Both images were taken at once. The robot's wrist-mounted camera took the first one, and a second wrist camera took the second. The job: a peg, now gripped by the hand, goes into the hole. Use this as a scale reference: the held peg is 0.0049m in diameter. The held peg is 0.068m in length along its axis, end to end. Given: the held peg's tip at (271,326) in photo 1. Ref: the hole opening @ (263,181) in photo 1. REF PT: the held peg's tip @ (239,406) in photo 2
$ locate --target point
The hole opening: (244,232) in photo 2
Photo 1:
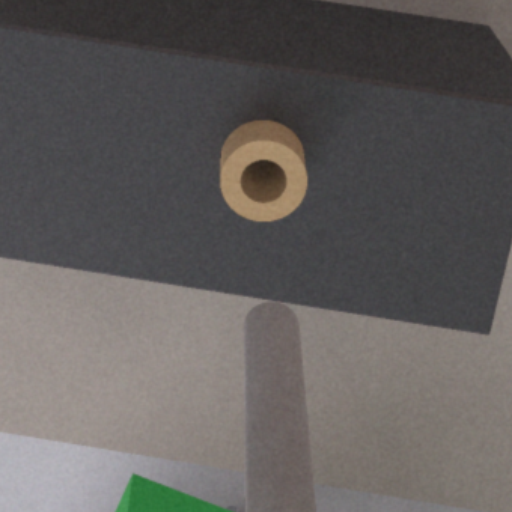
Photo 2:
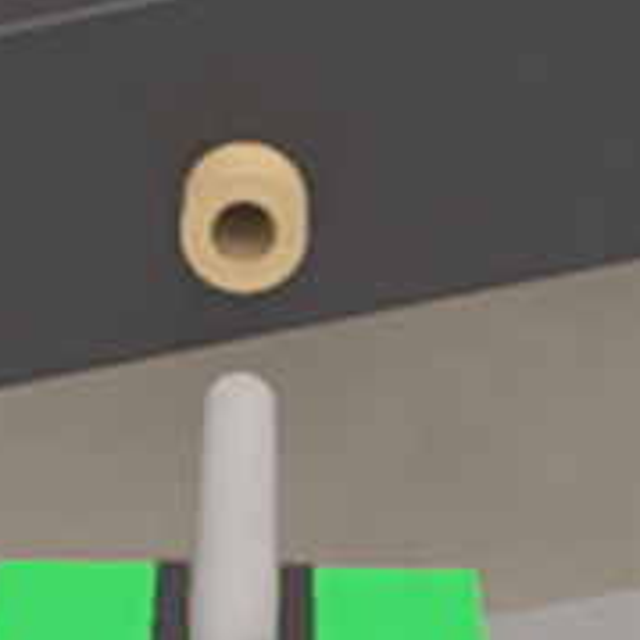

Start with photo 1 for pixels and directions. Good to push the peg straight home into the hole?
Yes. It's lined up and straight, so slide it straight in.
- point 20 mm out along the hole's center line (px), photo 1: (267,252)
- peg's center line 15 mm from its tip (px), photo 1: (275,414)
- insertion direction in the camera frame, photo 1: [0.09, -0.30, 0.95]
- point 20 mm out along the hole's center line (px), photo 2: (242,321)
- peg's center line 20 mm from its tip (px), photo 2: (236,524)
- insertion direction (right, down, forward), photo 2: [0.00, -0.45, 0.89]
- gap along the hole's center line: 36.5 mm
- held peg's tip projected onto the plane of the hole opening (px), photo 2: (243,232)
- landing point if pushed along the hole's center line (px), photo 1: (263,181)
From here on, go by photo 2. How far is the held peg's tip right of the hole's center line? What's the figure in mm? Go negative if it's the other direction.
0.0
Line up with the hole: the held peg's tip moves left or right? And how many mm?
0.0 mm
